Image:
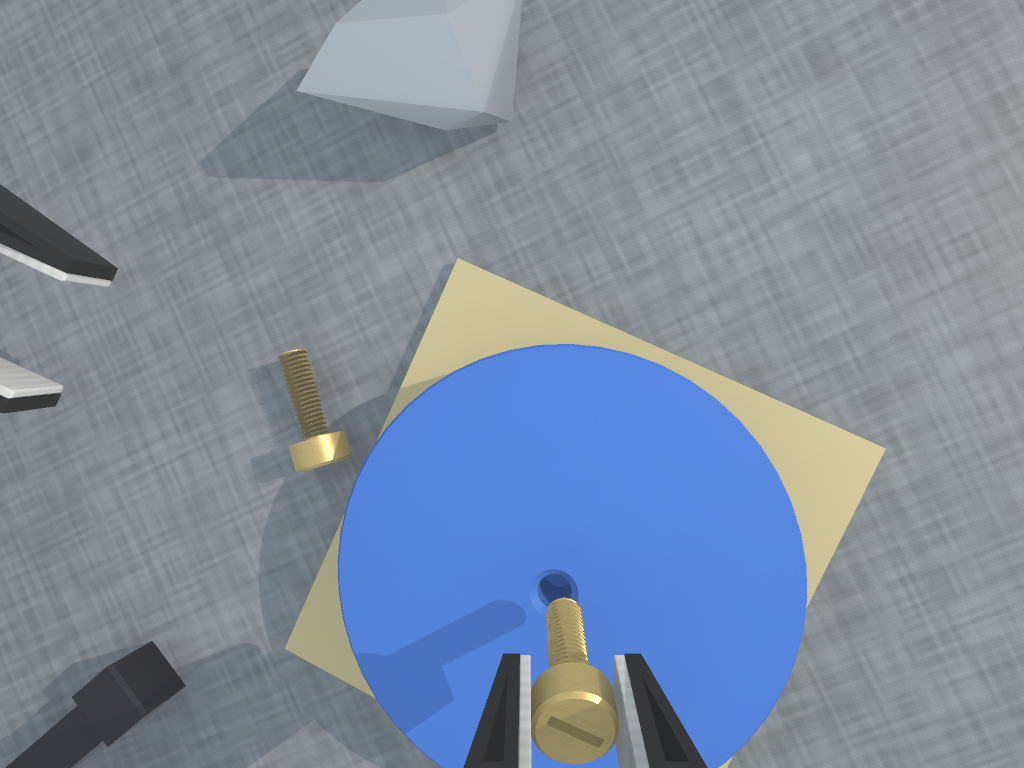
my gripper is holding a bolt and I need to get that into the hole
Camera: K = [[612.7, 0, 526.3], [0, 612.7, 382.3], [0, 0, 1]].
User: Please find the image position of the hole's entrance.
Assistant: (553, 593)

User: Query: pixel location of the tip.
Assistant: (563, 612)

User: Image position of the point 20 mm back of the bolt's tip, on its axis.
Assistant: (570, 677)

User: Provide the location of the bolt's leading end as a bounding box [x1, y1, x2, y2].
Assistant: [546, 597, 581, 627]

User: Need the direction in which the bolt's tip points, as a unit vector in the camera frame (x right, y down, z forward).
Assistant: [0.00, -0.26, 0.97]

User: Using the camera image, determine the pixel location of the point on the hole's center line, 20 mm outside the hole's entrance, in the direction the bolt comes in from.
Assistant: (545, 627)

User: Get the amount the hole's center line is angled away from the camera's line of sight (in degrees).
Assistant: 20

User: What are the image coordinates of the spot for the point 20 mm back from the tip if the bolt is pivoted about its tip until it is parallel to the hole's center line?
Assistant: (556, 652)

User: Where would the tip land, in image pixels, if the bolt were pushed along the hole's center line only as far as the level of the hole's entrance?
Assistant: (566, 596)

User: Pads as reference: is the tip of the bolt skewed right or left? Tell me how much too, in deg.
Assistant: 0°

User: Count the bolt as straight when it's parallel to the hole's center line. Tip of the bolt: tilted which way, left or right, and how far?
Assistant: 10° to the left

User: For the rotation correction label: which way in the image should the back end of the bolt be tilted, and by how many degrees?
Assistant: Left, 10°

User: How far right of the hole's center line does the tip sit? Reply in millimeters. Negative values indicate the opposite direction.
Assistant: 3.1

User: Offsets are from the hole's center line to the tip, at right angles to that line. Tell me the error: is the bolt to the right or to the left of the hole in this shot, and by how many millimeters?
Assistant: To the right, 3.1 millimeters

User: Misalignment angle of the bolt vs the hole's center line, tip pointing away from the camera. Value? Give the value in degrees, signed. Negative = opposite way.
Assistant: -13

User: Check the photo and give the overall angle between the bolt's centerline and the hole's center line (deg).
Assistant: 16

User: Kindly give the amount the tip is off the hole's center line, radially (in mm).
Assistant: 3.1
